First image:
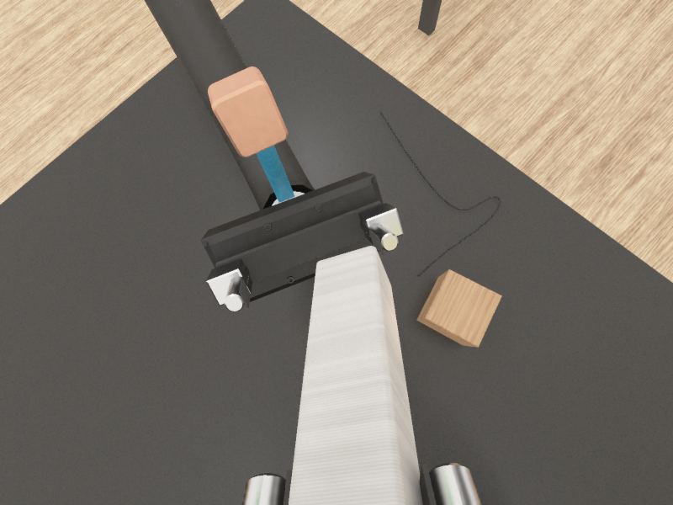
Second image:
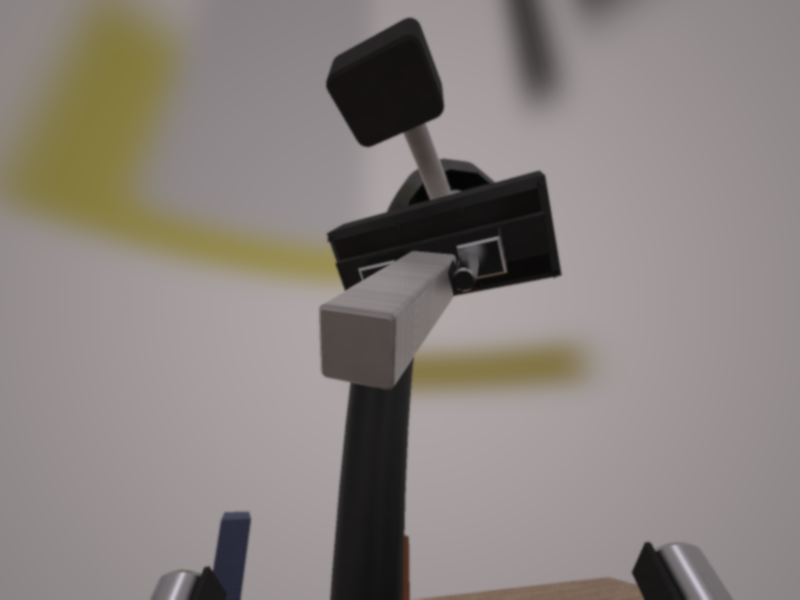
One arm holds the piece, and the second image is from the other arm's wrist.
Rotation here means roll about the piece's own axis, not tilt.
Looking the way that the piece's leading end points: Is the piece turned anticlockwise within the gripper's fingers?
yes

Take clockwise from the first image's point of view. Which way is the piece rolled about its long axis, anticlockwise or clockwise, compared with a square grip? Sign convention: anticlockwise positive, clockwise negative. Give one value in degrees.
17.4

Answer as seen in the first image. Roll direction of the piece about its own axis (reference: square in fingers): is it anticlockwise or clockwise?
anticlockwise

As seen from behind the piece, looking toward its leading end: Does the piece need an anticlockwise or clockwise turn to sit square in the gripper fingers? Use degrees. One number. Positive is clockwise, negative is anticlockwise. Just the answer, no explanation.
17.4
